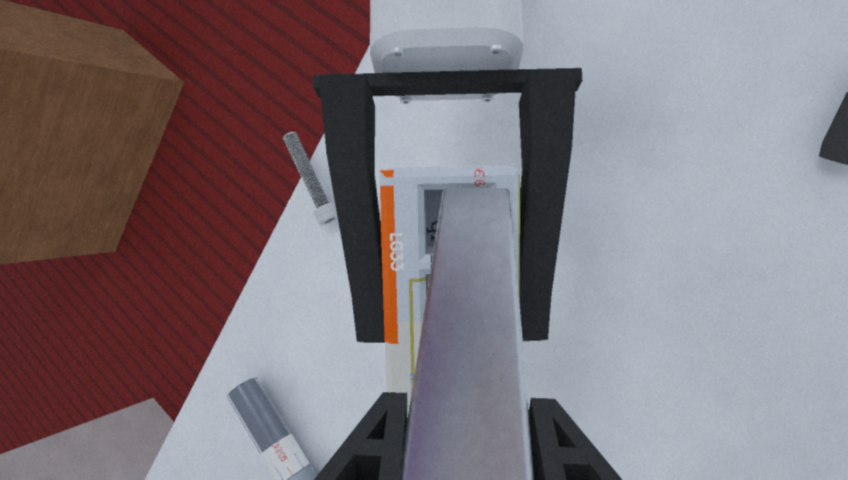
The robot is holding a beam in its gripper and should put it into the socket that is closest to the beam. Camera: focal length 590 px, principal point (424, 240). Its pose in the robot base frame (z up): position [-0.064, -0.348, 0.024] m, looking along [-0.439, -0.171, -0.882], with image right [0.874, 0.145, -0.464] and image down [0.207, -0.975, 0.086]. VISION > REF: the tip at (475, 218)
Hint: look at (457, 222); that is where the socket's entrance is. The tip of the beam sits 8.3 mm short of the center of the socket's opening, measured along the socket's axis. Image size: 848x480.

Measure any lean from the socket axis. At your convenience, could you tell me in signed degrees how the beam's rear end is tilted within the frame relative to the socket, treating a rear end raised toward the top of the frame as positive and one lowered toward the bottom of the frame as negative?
-21°
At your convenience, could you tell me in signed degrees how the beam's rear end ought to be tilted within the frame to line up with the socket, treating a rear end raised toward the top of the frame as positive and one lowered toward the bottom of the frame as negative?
+21°
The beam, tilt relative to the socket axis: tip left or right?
Right
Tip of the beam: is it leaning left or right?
Right.
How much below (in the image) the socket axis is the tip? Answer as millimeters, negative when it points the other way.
-2.4
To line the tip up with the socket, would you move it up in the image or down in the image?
Down
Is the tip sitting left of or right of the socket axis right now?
Right
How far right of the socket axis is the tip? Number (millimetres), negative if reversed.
5.4
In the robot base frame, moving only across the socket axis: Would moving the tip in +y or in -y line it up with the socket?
-y
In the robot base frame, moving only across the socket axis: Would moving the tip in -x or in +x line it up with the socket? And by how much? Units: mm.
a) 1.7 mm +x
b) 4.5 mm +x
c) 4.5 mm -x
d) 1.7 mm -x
c
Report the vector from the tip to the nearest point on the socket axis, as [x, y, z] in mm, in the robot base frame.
[-4.5, -3.1, 2.3]
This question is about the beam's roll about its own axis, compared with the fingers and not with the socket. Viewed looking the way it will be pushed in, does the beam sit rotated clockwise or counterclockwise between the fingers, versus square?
counterclockwise
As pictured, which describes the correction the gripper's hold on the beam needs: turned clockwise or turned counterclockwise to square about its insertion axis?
It needs to be turned clockwise.
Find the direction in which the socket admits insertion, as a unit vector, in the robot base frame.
[-0.44, -0.02, -0.90]
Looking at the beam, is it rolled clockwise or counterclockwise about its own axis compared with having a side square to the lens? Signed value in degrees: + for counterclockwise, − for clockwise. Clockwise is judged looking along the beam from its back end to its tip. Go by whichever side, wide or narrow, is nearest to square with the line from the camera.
2
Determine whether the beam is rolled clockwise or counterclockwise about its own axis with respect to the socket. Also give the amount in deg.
0°
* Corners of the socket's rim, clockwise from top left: (423, 190), (490, 188), (490, 254), (424, 255)
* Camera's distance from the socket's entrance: 18.9 cm
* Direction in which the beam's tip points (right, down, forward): [0.09, -0.49, 0.87]
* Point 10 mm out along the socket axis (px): (458, 226)
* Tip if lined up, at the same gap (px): (458, 225)
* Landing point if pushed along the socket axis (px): (474, 215)
